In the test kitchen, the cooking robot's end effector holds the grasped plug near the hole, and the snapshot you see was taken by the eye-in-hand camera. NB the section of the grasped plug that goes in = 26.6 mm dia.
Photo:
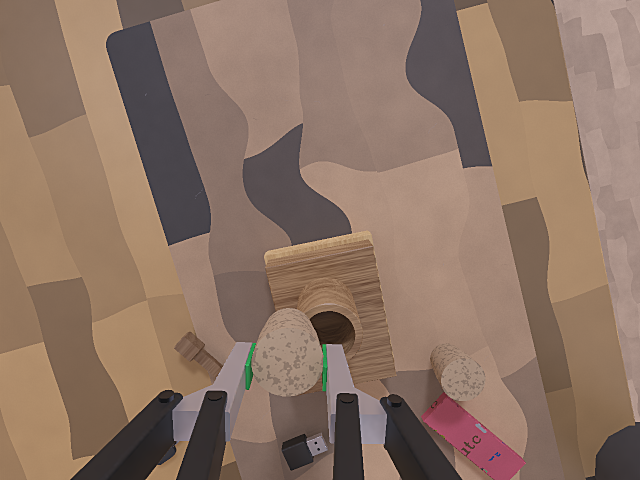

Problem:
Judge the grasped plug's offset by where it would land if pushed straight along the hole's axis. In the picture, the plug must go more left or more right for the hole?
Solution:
More right
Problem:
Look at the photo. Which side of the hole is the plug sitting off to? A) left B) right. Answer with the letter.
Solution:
A
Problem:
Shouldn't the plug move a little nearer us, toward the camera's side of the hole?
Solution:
No
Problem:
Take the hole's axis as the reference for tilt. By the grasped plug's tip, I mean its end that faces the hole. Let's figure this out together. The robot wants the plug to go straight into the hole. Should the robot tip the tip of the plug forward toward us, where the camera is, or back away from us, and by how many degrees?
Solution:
Forward toward us, 5 degrees.
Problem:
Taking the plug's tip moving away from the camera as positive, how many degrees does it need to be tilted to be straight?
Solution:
-5°
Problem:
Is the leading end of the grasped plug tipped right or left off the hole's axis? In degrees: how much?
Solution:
3° left
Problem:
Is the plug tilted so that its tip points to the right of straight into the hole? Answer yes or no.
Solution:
no
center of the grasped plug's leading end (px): (288, 330)
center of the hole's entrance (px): (328, 336)
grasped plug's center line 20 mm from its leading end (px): (288, 348)
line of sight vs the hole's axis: 27°
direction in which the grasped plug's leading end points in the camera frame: [-0.07, -0.13, 0.99]
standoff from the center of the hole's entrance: 0.9 cm
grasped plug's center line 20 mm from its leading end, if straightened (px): (285, 351)
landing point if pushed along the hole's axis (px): (289, 323)
